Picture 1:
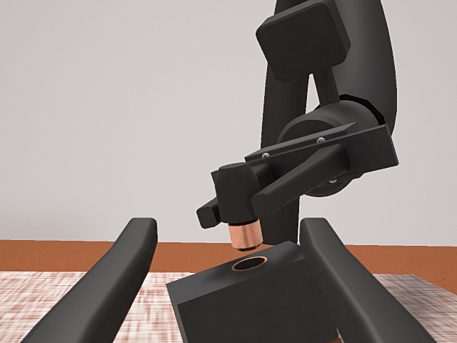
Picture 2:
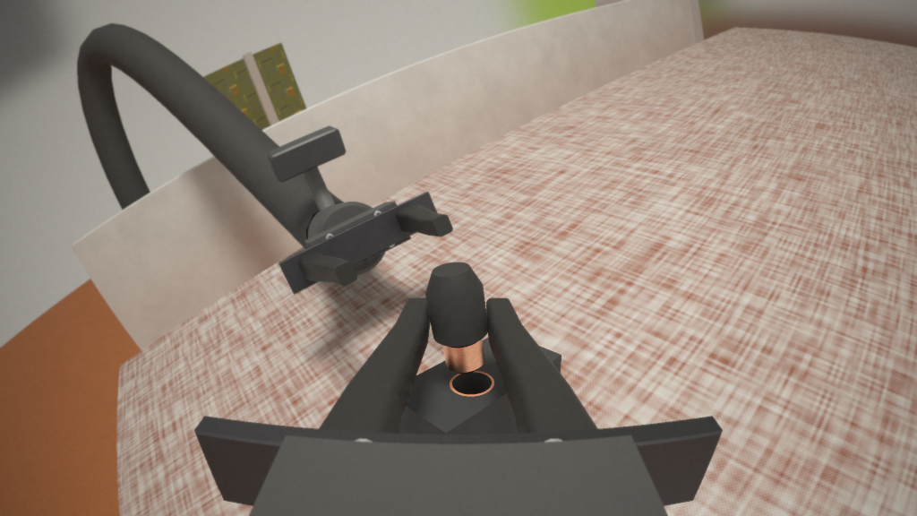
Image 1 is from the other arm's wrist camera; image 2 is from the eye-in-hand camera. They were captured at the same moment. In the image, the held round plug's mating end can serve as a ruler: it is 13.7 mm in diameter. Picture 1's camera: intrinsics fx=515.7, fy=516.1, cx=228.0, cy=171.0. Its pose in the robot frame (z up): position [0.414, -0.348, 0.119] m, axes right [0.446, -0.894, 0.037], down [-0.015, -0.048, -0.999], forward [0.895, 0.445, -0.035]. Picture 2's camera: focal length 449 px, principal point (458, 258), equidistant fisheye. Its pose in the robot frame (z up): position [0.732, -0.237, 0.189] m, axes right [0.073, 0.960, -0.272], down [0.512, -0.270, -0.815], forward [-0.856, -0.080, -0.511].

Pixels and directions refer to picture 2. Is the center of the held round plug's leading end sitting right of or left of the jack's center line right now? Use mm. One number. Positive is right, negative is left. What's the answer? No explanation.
-2

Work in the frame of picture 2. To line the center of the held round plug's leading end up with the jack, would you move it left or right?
right

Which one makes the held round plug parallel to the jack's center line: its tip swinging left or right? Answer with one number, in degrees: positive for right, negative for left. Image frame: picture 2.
-5

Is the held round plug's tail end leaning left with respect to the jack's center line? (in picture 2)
yes
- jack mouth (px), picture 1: (249, 263)
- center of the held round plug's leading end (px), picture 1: (248, 247)
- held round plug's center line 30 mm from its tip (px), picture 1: (235, 181)
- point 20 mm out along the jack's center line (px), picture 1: (237, 220)
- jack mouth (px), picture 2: (471, 383)
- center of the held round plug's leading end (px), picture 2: (466, 366)
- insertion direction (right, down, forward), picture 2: [0.05, 0.94, 0.33]
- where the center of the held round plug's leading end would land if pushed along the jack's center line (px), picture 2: (466, 383)
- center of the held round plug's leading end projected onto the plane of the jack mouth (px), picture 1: (252, 263)
